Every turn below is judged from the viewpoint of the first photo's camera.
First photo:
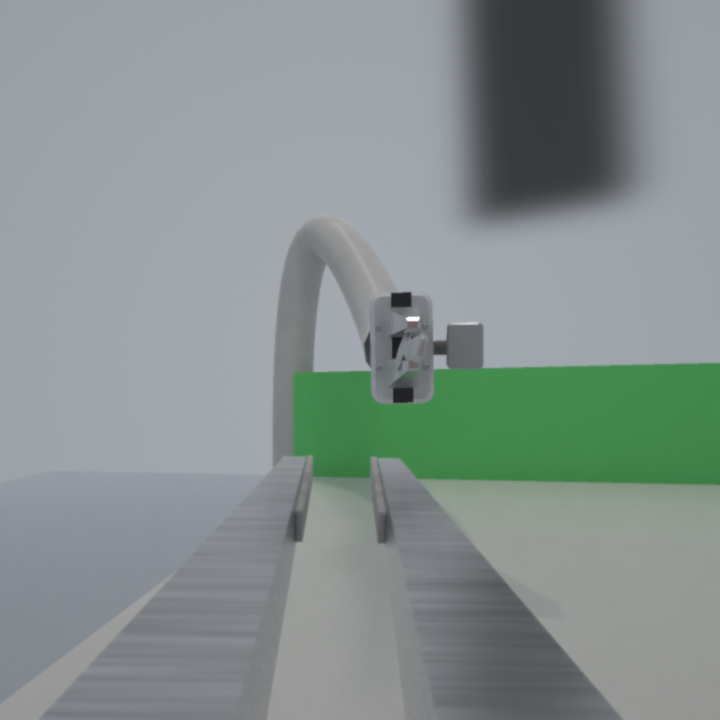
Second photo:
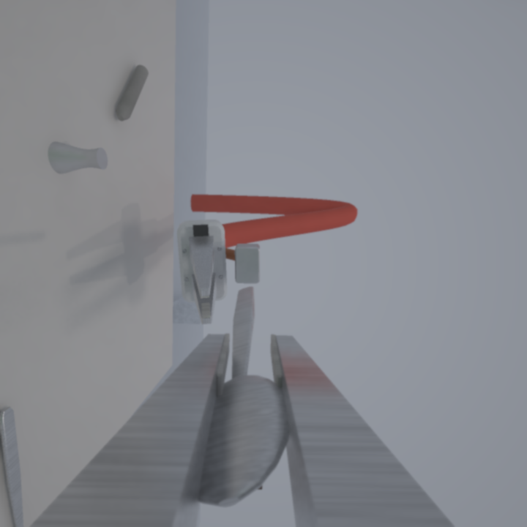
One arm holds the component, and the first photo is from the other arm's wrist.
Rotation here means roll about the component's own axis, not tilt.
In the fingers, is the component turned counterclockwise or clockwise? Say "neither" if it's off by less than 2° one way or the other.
clockwise
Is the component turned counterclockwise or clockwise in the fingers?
clockwise
